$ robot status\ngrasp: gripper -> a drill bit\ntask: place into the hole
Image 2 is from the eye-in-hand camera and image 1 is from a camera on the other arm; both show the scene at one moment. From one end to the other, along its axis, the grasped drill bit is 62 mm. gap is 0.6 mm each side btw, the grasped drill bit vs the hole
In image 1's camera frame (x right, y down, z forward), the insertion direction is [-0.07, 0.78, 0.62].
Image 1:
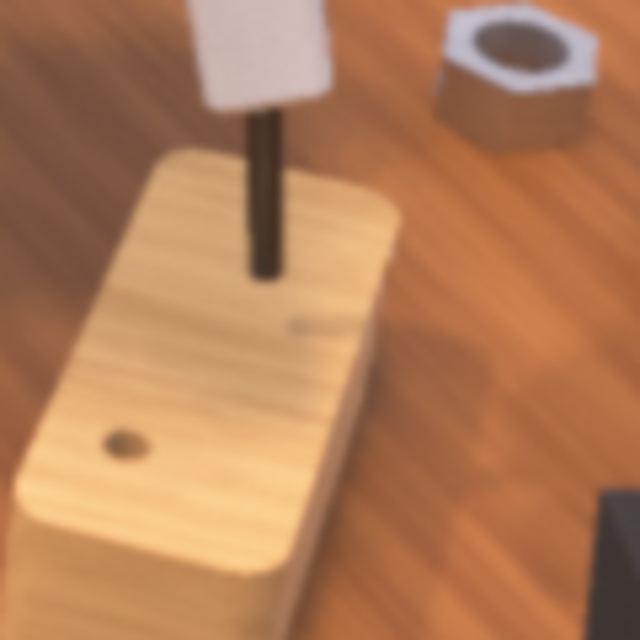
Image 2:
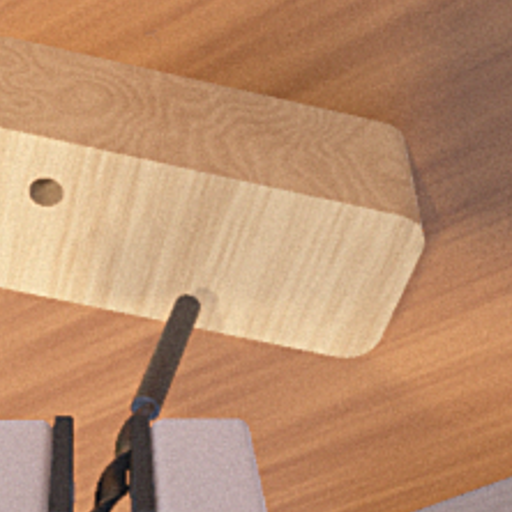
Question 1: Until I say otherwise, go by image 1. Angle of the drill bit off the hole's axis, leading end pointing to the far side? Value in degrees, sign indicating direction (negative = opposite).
12
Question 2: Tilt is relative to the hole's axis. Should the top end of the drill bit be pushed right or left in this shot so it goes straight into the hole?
Right.
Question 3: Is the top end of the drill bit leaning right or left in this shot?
Left.
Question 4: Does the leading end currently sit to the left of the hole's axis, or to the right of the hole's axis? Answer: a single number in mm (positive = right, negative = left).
11
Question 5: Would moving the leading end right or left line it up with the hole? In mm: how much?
11 mm left
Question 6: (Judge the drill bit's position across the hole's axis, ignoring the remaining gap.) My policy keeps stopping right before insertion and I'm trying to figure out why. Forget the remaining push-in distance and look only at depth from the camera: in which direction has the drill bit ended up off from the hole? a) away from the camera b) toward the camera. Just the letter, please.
a
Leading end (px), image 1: (266, 272)
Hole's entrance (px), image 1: (126, 445)
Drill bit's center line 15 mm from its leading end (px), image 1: (264, 171)
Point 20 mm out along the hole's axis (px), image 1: (151, 288)
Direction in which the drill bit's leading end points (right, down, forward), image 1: [0.10, 0.66, 0.75]
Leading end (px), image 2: (188, 304)
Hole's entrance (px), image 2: (46, 192)
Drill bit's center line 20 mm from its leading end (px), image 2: (158, 377)
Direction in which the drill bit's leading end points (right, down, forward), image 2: [0.24, -0.53, 0.81]
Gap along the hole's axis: 8 mm
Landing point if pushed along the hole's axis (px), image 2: (188, 269)
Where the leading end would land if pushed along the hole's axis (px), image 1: (254, 335)
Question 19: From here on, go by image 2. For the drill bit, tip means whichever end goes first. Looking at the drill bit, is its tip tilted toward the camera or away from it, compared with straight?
away
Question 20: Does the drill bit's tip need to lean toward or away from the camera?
It needs to lean toward the camera.
